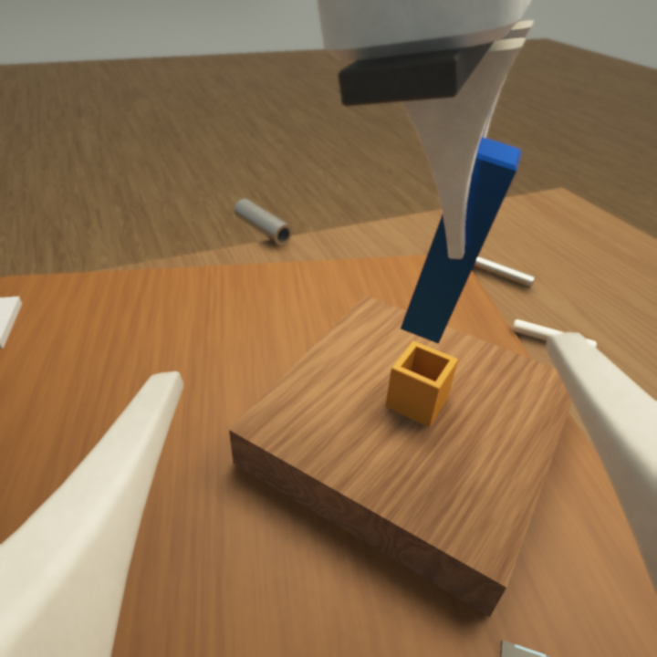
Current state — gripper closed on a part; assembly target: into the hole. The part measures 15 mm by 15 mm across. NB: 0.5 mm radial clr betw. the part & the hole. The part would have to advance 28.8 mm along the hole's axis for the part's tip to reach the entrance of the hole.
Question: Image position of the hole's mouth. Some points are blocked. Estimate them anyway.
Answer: (425, 363)
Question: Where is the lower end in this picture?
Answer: (423, 326)
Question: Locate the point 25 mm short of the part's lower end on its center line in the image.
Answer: (444, 274)
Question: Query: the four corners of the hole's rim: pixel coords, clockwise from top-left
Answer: (416, 346), (449, 359), (435, 381), (400, 366)
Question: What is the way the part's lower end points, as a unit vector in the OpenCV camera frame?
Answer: [-0.17, 0.72, 0.68]
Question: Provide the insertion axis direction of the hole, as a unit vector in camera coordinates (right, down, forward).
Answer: [-0.04, 0.78, 0.63]
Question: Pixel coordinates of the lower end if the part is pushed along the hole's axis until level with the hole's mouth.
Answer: (412, 380)
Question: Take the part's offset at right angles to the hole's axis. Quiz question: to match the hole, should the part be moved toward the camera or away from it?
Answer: Away from it
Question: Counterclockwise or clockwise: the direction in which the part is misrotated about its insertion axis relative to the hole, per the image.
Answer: counterclockwise
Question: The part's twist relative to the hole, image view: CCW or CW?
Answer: CCW
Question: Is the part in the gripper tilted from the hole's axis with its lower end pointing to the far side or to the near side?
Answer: Far side
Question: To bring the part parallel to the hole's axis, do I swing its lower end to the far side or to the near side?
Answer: Near side
